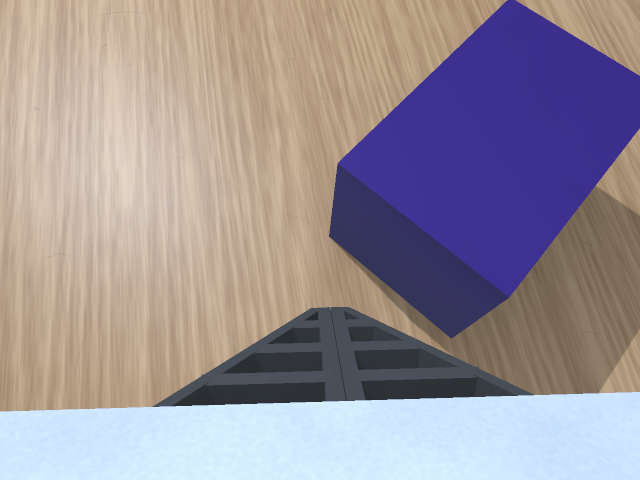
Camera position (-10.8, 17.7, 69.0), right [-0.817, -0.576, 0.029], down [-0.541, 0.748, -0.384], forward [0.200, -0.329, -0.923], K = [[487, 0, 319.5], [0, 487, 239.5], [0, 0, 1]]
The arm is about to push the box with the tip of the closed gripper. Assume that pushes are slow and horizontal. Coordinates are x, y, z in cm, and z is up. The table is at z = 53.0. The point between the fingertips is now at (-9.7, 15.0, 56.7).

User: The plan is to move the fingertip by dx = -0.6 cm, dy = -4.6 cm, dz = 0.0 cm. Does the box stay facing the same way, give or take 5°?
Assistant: Yes.

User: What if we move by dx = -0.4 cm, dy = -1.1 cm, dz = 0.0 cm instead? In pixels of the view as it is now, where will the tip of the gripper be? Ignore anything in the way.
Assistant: (367, 299)

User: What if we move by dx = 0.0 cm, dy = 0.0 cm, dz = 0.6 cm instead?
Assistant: (331, 319)

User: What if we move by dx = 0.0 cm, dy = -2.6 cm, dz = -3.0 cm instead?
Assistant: (371, 280)

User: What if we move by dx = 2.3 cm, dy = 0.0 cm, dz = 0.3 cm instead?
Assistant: (257, 271)

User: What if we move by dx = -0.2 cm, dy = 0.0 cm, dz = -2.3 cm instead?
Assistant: (330, 345)

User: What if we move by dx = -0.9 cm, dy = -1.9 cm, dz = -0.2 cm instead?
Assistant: (399, 289)
